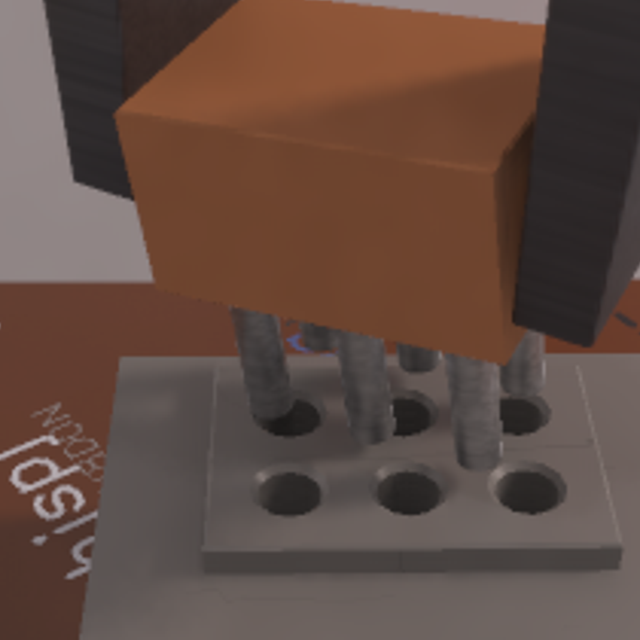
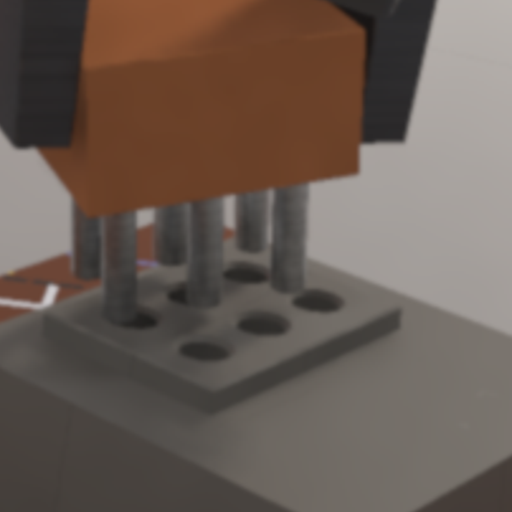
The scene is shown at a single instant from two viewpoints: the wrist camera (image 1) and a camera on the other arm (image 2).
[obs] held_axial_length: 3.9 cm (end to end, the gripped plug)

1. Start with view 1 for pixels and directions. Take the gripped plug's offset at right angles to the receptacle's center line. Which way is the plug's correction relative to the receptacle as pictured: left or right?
Right

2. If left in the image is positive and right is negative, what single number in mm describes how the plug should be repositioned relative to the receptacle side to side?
-1 mm

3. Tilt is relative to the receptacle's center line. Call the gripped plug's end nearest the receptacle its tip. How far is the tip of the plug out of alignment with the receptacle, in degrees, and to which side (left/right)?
7 degrees, right

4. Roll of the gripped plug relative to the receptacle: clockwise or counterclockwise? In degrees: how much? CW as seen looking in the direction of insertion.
28 deg clockwise

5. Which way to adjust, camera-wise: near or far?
Near.

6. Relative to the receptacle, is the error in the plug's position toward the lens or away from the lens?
Away from the lens

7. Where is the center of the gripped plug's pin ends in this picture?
[396, 393]

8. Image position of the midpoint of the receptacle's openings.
[405, 448]

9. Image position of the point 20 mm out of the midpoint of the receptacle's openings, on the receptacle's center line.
[412, 291]

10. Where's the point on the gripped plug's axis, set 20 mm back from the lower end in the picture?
[377, 239]

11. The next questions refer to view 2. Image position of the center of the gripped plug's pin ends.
[187, 278]

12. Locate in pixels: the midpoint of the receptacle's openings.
[225, 308]

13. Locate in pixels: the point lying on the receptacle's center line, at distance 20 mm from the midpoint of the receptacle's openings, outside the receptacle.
[238, 167]

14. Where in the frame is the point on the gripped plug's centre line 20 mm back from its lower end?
[188, 144]

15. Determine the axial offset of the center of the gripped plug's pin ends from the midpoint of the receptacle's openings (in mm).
2

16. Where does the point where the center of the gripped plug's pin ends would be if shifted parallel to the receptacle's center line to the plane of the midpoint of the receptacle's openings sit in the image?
[186, 293]

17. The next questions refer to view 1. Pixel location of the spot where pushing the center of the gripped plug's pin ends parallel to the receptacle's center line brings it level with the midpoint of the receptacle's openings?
[395, 409]

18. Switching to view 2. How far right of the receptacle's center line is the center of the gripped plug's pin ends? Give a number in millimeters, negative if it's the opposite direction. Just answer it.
-5

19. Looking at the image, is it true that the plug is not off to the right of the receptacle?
Yes
